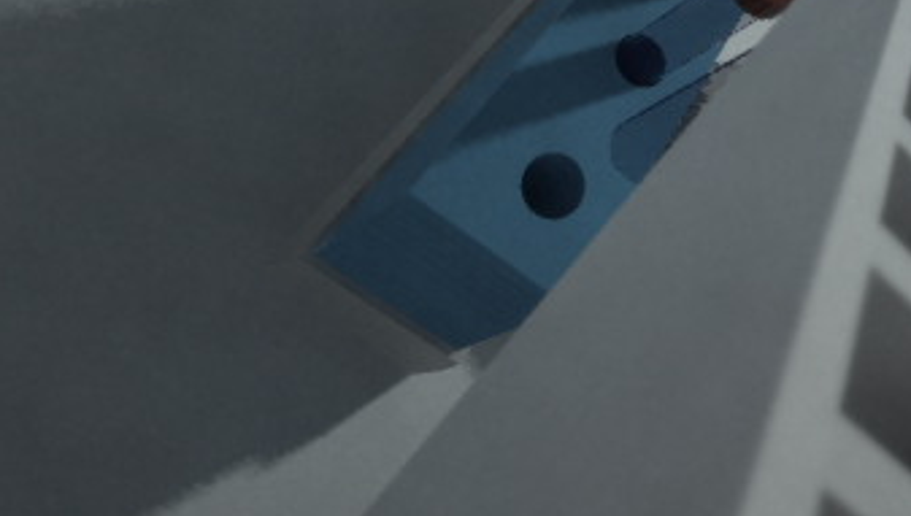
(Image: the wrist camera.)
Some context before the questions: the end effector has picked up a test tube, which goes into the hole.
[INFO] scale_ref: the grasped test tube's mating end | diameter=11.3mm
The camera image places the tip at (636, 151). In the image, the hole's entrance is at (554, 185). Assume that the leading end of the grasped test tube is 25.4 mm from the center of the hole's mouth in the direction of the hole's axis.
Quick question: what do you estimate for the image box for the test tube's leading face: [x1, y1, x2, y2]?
[609, 122, 662, 181]

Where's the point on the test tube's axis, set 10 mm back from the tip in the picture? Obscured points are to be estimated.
(670, 133)

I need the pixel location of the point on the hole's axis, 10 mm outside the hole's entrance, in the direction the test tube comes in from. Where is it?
(582, 170)

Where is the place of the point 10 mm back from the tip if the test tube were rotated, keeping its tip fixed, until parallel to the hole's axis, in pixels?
(670, 133)

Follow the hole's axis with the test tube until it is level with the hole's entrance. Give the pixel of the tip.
(561, 191)

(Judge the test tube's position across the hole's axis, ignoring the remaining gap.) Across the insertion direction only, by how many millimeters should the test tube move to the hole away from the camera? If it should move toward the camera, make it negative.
-0.8 mm

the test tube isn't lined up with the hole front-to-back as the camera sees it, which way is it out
back, away from the camera

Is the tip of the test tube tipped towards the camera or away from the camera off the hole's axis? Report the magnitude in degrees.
0.0°

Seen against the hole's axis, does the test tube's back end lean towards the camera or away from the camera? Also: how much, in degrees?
0.0°
